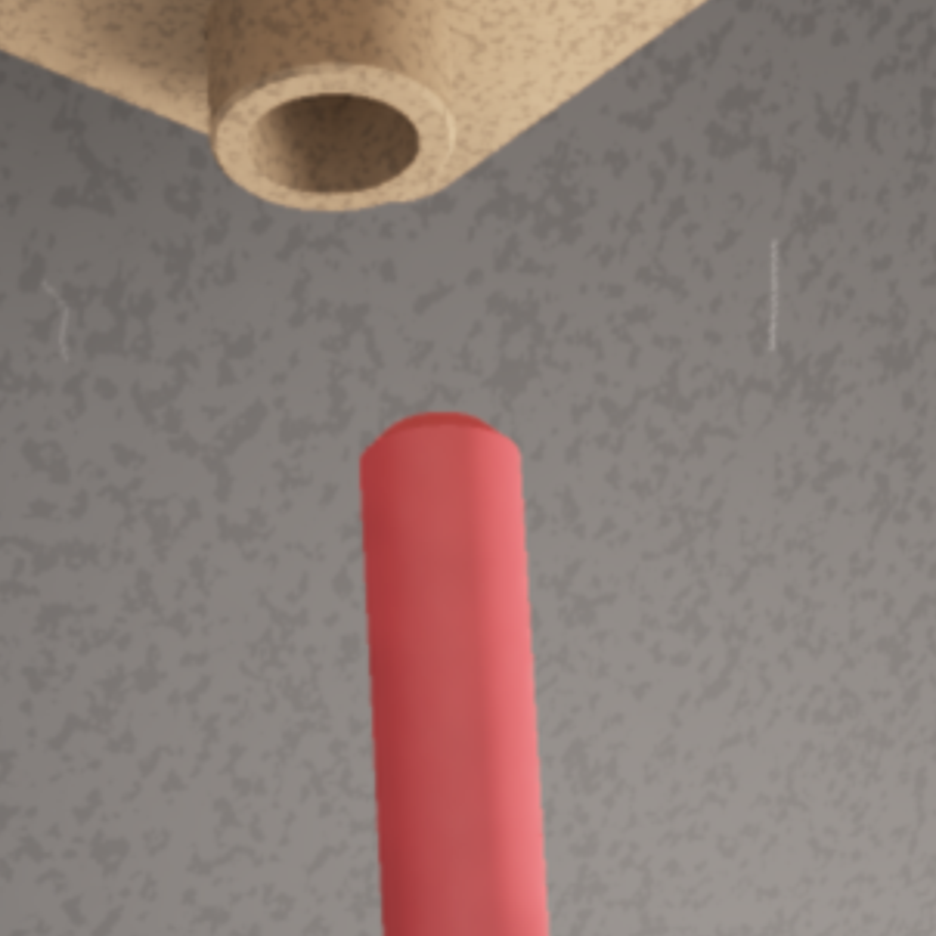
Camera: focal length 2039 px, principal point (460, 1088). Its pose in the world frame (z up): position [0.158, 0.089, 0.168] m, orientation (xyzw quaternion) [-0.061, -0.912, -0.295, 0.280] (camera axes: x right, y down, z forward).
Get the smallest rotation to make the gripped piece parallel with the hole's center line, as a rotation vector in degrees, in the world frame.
[0, 0, 0]
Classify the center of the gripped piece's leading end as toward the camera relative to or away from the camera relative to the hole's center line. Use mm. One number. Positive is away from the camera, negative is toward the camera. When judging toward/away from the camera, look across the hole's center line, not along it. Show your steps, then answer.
Tip at (437, 436), hole at (333, 145)
Gap along the axis ≈ 20.9 mm
Pushed straight in, it lands at (421, 148)
Its miss has a component of 6.8 px away from the camera
Scale that way ≈ 8.46 px/mm
Offset = 6.8 / 8.46 = 0.8 mm
=> +0.8
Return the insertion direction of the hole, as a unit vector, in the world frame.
[-0.29, -0.74, -0.61]
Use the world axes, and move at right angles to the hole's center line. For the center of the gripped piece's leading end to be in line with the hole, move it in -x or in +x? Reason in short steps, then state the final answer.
Move right ≈ -6.1 mm, along [-0.86, -0.09, 0.51]
Move away from the camera ≈ -0.8 mm, along [-0.43, 0.67, -0.61]
x: -6.1 × -0.86 + -0.8 × -0.43 = 5.6 mm
=> +x
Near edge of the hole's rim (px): (328, 92)
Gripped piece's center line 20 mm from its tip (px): (453, 721)
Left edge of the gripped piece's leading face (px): (384, 438)
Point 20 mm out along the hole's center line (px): (347, 422)
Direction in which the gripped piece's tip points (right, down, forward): [-0.05, -0.99, 0.12]
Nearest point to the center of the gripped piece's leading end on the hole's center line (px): (347, 435)
